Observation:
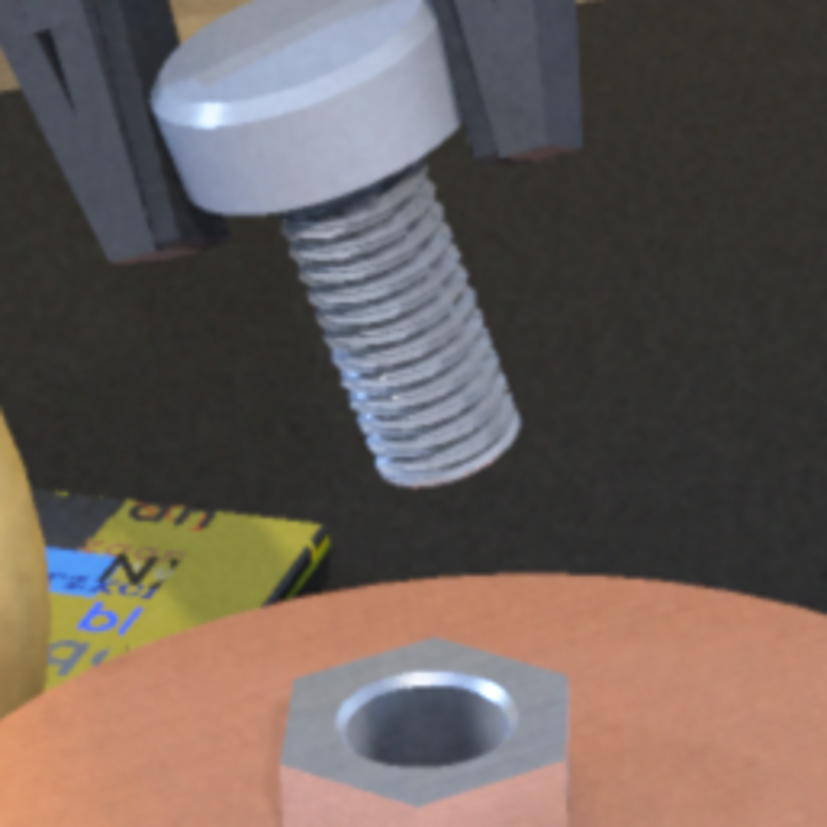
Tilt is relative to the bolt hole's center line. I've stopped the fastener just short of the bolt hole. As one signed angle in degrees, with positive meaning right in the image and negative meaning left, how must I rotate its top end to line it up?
16.8°

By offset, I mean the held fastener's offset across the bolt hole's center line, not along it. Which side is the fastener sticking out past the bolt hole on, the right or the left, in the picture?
right

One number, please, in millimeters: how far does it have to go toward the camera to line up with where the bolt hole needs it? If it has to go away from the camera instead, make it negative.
-1.4 mm
